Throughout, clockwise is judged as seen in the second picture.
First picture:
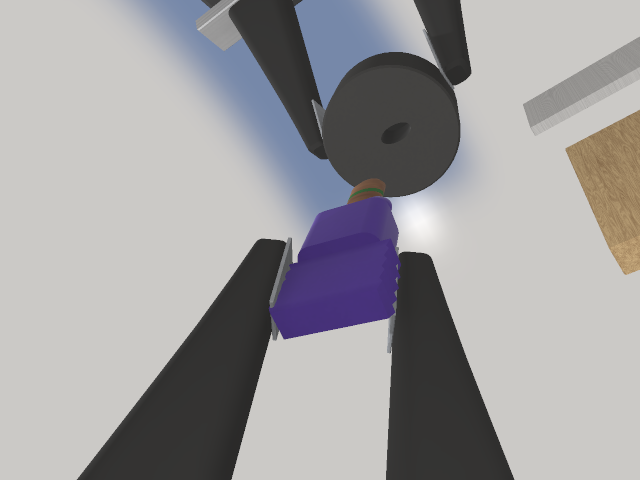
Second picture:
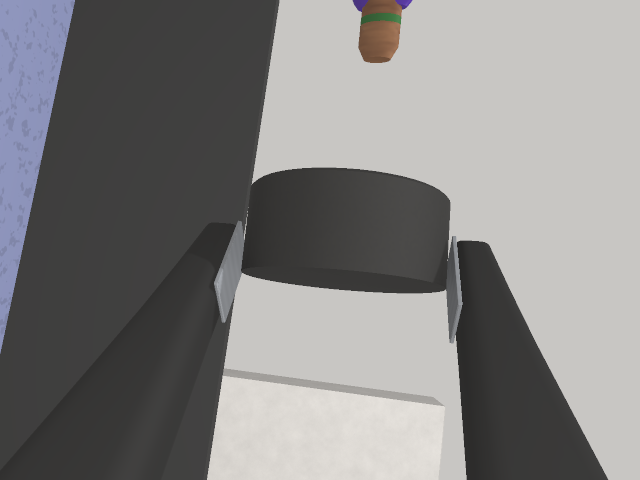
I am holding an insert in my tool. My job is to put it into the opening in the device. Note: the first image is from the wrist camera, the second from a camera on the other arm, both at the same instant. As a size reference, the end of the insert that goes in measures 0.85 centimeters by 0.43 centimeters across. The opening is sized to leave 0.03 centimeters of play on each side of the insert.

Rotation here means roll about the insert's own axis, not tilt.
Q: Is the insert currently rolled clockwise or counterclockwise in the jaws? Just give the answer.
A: clockwise
